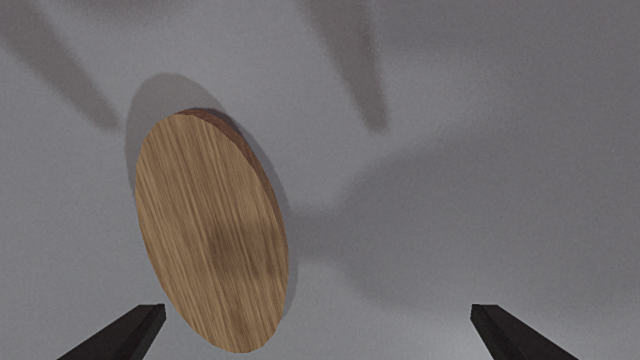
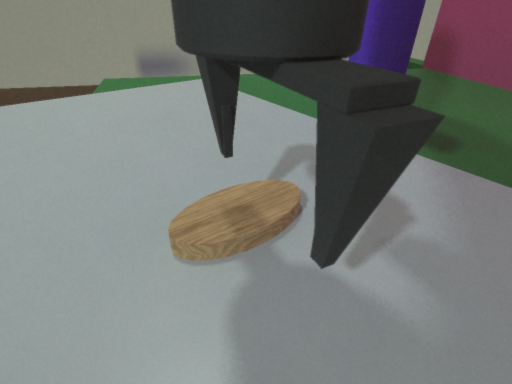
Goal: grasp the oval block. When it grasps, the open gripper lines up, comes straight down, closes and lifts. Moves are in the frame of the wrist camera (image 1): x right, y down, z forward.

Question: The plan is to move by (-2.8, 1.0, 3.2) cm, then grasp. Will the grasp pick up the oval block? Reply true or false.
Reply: false

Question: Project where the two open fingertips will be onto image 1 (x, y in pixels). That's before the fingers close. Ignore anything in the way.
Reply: (121, 308) and (357, 308)

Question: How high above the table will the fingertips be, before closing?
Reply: 1.6 cm

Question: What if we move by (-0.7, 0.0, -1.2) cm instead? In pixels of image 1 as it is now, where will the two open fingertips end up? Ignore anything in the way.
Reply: (120, 326) and (461, 327)

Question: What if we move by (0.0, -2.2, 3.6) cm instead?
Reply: (203, 217) and (433, 217)

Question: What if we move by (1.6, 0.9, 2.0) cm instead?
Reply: (238, 317) and (495, 317)

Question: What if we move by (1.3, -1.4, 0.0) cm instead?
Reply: (214, 258) and (518, 258)

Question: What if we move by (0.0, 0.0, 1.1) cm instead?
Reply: (179, 299) and (457, 299)

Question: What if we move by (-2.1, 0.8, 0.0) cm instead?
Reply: (90, 339) and (395, 339)
